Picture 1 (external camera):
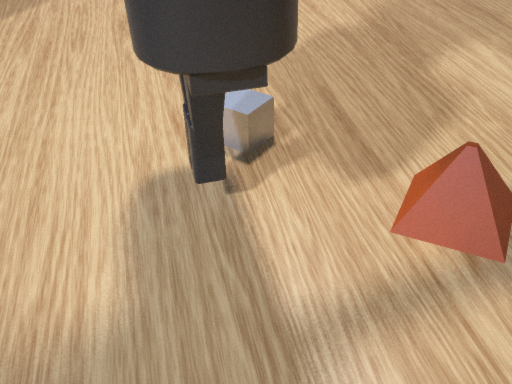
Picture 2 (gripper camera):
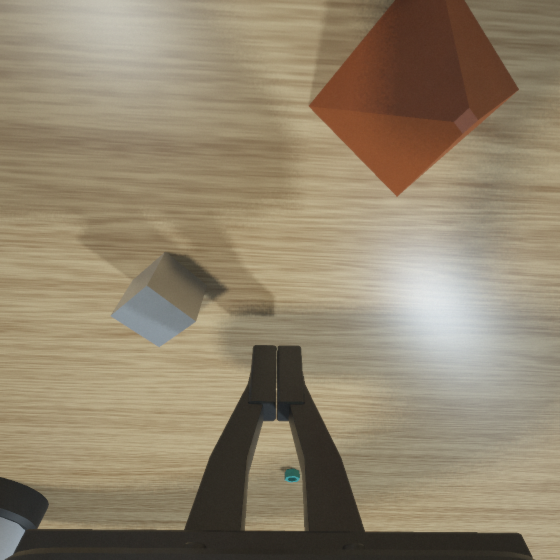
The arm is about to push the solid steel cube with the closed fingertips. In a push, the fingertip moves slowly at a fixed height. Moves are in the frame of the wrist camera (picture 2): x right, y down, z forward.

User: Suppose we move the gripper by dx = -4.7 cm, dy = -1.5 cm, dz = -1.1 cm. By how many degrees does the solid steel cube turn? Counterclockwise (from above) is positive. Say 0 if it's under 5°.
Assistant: -41

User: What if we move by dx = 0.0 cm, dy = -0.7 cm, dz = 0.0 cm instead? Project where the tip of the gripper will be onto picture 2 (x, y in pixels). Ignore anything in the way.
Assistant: [276, 336]

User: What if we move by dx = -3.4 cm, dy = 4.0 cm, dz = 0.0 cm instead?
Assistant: [193, 453]
